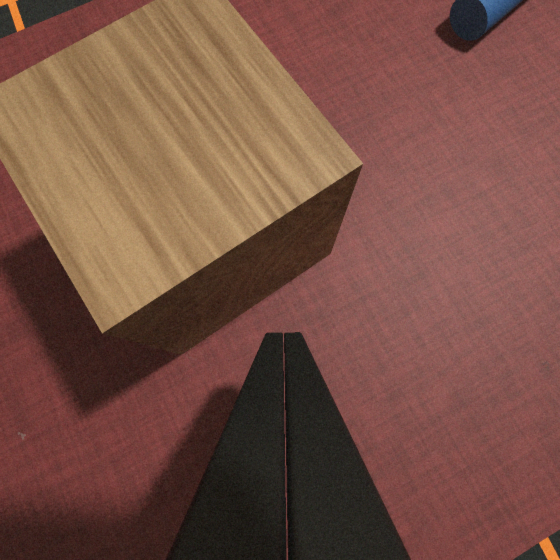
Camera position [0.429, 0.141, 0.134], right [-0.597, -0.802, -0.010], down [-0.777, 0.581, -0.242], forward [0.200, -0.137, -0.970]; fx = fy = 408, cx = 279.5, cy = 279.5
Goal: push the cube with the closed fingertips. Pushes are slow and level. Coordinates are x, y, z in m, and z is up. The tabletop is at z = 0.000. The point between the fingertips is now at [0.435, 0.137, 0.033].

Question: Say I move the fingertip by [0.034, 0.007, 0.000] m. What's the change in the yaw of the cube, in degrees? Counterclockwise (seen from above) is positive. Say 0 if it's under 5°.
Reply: -15

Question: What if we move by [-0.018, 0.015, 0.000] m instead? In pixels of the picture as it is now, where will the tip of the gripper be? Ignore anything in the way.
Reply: [280, 457]

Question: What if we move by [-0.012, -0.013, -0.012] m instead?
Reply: [349, 362]

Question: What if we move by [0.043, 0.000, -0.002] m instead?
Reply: [187, 223]

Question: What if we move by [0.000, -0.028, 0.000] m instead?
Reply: [373, 285]
